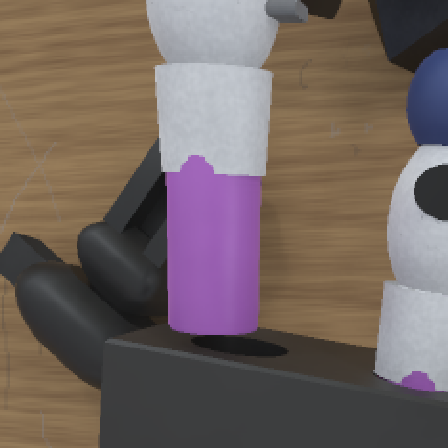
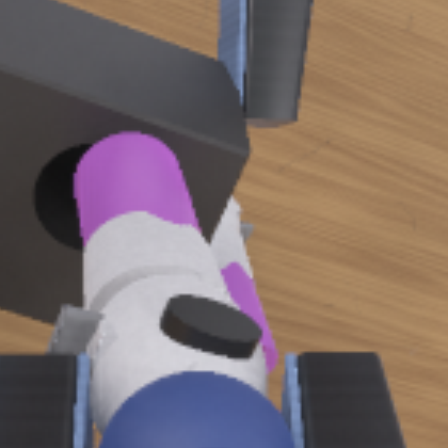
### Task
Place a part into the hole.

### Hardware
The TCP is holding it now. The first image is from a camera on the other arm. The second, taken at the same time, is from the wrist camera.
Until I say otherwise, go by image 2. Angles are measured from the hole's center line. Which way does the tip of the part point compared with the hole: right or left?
Left
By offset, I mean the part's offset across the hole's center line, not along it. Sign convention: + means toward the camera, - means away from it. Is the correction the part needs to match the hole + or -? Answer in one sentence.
The correction is -.
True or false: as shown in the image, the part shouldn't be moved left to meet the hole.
False
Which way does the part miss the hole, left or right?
right
